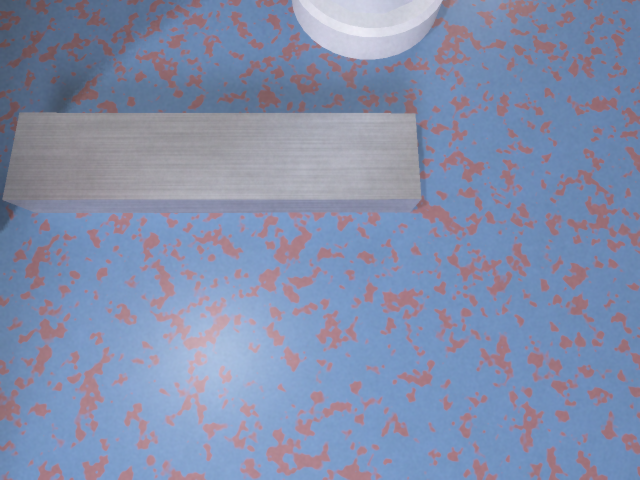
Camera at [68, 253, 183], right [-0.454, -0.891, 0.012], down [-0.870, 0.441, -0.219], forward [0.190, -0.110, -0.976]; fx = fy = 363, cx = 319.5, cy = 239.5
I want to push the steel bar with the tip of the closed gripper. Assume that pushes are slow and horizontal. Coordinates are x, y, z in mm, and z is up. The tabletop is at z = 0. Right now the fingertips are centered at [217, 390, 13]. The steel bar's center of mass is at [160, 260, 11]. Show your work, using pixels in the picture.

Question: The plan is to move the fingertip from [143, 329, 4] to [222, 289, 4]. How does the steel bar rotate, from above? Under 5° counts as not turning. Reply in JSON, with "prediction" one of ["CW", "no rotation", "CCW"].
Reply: Center of mass: [221, 164]
Path: [110, 255] to [129, 97]
Looking along the push, its line passes 54 mm left of the center of mass.
Pushing on the left turns it clockwise.
Answer: {"prediction": "CW"}
